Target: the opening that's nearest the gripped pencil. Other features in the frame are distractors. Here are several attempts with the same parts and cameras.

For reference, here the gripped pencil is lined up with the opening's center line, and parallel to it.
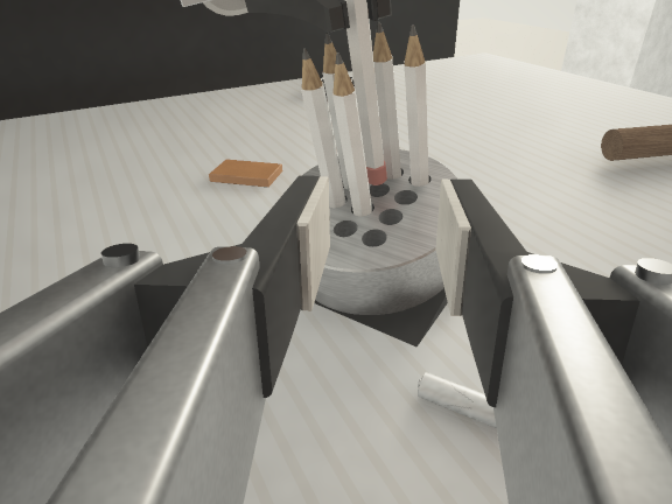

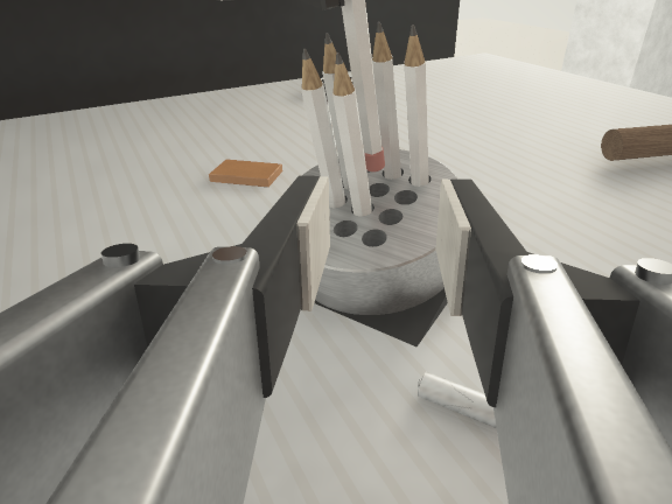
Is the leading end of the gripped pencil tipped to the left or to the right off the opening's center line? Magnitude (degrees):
Right, 0.3 degrees
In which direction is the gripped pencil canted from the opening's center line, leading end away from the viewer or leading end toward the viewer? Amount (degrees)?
Away, 0.3 degrees
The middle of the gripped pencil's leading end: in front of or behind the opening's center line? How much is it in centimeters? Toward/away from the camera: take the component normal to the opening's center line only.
In front, 0.01 cm
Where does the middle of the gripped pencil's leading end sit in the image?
(374, 166)
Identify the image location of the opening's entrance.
(378, 189)
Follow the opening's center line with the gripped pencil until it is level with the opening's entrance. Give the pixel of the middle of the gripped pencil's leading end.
(377, 190)
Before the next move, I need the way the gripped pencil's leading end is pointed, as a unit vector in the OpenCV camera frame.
[0.12, 0.71, 0.69]

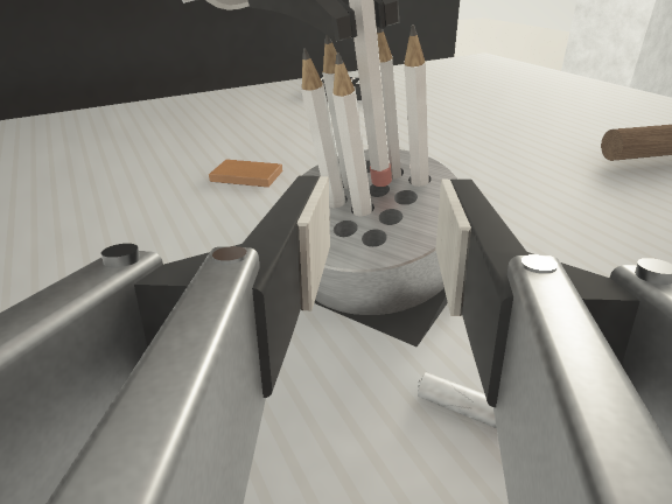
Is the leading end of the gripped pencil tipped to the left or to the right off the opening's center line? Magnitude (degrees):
Left, 0.1 degrees
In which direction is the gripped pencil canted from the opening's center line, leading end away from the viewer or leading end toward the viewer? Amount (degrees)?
Away, 3.6 degrees
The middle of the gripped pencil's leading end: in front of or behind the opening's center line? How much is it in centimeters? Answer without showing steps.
Behind, 0.05 cm
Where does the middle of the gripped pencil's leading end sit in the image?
(381, 181)
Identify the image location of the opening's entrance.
(378, 189)
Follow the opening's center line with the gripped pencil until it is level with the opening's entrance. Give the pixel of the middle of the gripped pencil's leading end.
(382, 188)
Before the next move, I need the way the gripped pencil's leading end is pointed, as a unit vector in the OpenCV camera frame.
[0.11, 0.67, 0.73]

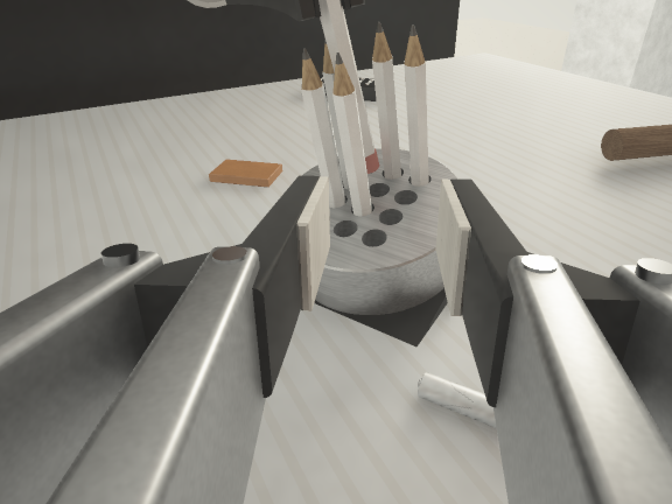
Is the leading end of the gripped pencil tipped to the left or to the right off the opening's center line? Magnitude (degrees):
Right, 5.0 degrees
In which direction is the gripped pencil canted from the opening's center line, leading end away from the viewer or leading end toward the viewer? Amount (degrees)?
Away, 1.8 degrees
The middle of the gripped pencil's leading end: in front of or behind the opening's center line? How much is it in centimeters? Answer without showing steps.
Behind, 0.32 cm
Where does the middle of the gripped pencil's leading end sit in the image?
(369, 168)
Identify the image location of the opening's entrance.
(378, 189)
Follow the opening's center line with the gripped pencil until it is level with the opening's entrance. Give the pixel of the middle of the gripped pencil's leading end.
(372, 187)
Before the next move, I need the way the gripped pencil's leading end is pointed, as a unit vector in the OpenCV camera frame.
[0.20, 0.68, 0.70]

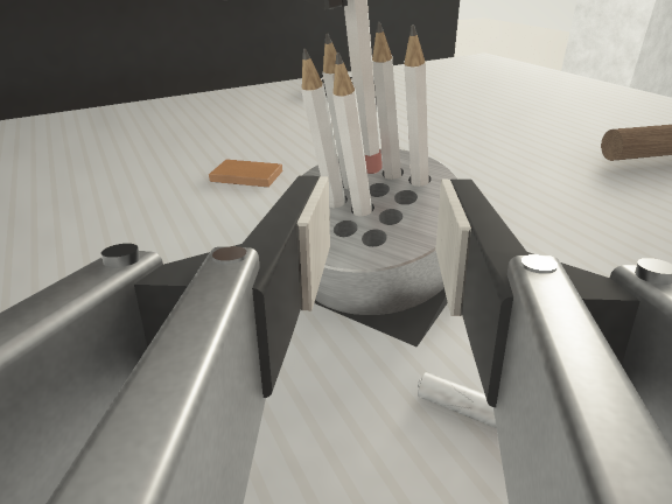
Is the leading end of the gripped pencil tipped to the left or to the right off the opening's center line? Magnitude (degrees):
Left, 1.5 degrees
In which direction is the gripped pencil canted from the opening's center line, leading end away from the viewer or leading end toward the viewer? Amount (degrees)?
Toward, 2.0 degrees
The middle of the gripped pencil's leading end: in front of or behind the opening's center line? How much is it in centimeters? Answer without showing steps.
Behind, 0.01 cm
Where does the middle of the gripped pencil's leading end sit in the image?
(372, 169)
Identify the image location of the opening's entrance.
(378, 189)
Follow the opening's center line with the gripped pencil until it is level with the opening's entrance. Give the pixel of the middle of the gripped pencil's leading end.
(374, 190)
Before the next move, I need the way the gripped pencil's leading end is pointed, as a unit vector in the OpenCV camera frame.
[0.09, 0.74, 0.66]
